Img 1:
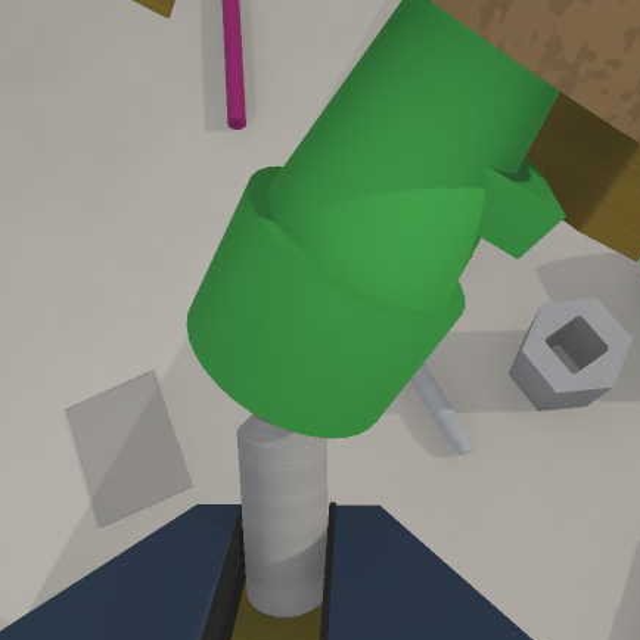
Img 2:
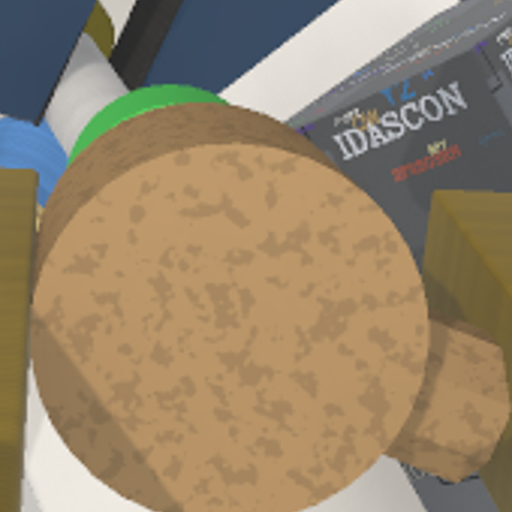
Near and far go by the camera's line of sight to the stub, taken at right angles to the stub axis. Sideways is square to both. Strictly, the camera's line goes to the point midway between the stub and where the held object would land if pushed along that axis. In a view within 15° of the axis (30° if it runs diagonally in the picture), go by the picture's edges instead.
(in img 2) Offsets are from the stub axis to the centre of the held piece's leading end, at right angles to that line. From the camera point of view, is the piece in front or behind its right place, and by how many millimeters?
In front, 3 mm
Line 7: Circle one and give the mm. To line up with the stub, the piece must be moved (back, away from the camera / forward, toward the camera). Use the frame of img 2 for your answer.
Back, away from the camera, 3 mm
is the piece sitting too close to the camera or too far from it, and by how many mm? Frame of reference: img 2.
too close to the camera, 3 mm
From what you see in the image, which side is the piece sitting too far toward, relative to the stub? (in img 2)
The right
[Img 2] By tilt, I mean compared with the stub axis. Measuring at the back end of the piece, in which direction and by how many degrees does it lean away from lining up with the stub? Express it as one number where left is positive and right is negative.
+3.1°
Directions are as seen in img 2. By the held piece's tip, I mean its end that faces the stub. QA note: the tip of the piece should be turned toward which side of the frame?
Left
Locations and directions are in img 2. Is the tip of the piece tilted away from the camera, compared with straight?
Yes
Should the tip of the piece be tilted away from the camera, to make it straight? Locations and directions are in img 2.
No
